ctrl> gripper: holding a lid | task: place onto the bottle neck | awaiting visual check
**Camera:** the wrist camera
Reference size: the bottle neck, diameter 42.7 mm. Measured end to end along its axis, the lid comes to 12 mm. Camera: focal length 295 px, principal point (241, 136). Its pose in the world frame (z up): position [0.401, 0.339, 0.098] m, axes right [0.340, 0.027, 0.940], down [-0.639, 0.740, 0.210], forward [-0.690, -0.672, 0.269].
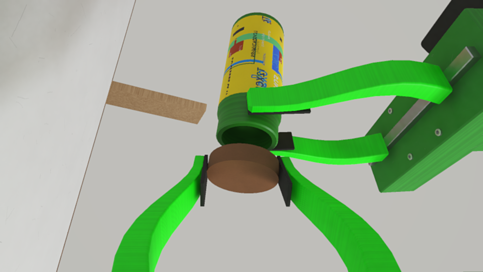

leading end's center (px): (243, 162)
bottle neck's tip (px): (246, 140)
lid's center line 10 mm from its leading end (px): (242, 175)
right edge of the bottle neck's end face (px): (276, 143)
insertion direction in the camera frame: [0.10, -0.84, 0.54]
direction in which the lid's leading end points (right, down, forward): [0.09, -0.82, 0.57]

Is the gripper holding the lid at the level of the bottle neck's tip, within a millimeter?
no
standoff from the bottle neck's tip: 12.6 mm
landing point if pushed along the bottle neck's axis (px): (245, 146)

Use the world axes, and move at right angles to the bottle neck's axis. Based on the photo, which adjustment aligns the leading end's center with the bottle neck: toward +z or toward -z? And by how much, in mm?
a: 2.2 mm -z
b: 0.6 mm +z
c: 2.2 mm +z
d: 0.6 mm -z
a

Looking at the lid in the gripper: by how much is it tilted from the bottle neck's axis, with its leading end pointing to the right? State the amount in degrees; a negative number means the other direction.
0

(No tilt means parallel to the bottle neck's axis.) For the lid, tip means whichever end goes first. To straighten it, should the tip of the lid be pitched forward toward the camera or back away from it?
The tip should be pitched forward toward the camera.

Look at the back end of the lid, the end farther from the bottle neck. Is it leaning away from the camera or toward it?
Toward it

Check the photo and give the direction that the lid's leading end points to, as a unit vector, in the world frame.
[0.16, -0.98, 0.07]

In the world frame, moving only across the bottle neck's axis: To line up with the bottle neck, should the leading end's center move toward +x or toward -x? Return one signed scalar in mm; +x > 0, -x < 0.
8.0

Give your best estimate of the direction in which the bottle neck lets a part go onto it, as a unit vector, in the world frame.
[0.20, -0.98, 0.06]

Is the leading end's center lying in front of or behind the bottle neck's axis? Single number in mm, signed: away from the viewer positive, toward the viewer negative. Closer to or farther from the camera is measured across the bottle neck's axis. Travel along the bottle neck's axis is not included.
8.4

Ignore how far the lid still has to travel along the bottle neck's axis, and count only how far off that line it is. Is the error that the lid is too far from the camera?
Yes

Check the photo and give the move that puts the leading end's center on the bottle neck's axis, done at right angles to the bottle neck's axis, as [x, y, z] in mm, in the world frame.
[8.0, 1.5, -2.2]
